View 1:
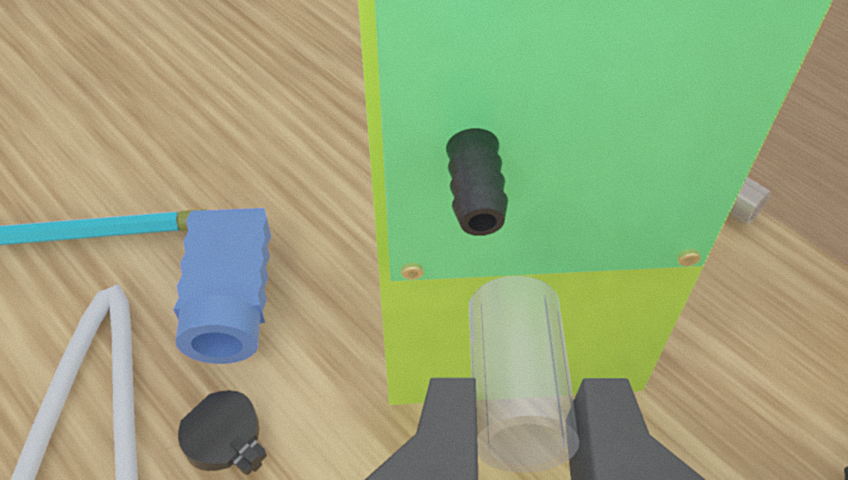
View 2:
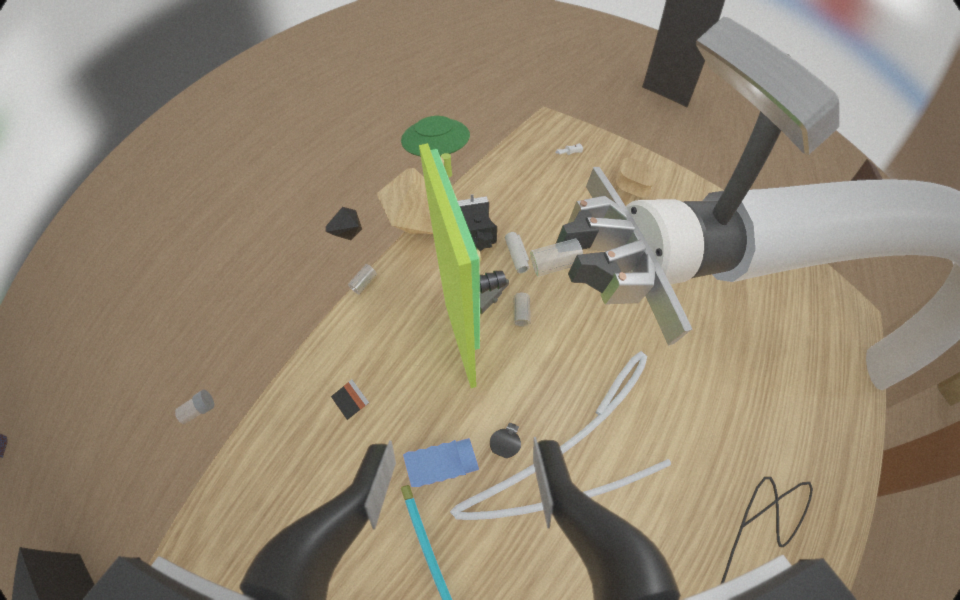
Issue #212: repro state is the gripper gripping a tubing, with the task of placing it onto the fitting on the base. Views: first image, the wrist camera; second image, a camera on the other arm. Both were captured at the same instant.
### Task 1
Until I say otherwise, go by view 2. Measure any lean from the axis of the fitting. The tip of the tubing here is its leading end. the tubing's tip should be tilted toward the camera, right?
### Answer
yes
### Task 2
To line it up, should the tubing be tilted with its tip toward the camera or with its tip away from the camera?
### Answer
Tilt it 10.1° with its tip toward the camera.
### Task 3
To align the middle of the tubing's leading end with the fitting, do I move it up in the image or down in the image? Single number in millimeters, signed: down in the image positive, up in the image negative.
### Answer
3.6
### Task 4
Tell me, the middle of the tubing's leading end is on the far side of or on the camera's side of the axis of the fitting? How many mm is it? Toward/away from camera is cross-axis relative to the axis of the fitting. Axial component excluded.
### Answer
Far side, 0.7 mm
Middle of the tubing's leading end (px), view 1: [513, 305]
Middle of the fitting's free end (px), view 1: [482, 222]
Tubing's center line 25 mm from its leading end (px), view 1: [524, 428]
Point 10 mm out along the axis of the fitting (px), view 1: [488, 265]
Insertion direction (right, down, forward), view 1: [-0.06, -0.80, 0.60]
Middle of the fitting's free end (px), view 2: [503, 277]
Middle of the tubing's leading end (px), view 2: [534, 263]
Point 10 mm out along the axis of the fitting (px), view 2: [520, 273]
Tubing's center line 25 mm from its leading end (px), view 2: [574, 252]
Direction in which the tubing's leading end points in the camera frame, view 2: [-0.96, 0.27, 0.03]
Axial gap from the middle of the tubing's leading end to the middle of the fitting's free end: 19.6 mm
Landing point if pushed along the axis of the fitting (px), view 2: [502, 271]
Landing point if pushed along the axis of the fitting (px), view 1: [500, 217]
